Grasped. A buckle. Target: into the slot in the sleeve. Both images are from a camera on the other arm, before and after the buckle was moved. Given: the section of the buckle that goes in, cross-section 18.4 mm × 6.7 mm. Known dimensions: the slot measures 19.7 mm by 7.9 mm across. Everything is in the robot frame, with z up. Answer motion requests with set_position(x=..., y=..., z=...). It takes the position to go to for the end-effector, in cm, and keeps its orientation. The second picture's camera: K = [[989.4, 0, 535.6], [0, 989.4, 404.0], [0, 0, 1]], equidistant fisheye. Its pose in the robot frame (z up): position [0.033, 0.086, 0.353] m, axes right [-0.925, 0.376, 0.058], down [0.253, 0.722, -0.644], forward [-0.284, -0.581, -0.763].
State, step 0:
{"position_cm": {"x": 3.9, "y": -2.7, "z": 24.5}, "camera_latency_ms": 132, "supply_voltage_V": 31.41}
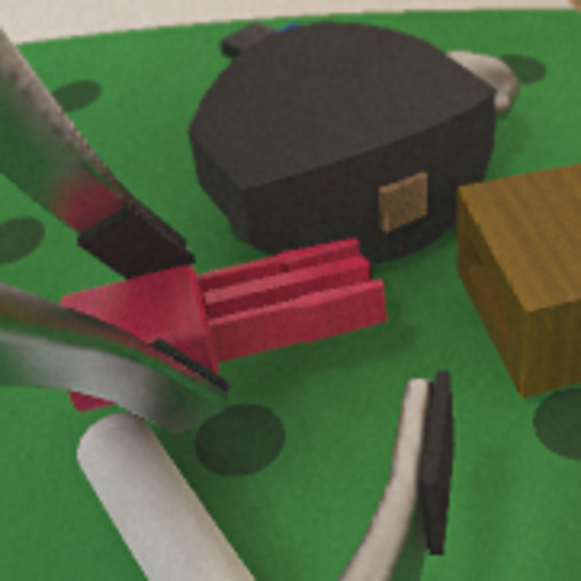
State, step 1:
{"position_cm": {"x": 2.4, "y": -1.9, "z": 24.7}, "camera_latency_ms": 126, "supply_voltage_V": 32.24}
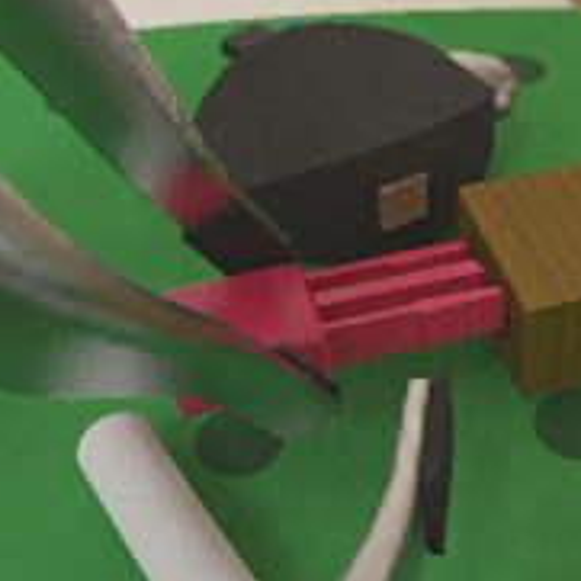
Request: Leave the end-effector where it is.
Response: set_position(x=2.4, y=-1.9, z=24.7)

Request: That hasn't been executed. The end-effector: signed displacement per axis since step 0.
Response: {"x": -1.5, "y": 0.8, "z": 0.2}

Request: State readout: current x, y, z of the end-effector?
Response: {"x": 2.4, "y": -1.9, "z": 24.7}
